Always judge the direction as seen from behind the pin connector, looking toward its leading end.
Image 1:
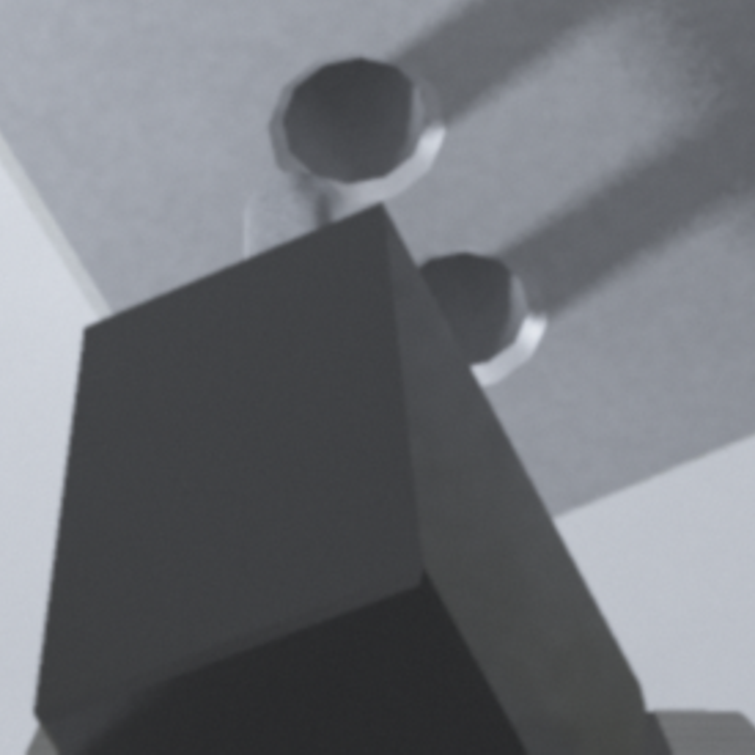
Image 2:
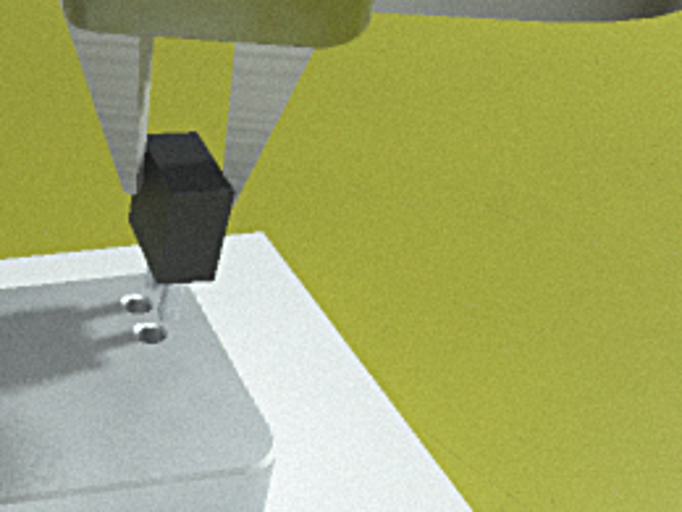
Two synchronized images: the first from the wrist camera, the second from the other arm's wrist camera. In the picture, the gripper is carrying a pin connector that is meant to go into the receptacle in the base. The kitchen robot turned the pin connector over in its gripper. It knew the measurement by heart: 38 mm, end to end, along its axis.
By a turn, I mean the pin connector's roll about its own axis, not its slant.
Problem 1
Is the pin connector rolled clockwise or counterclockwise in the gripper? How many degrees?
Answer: counterclockwise, 29°
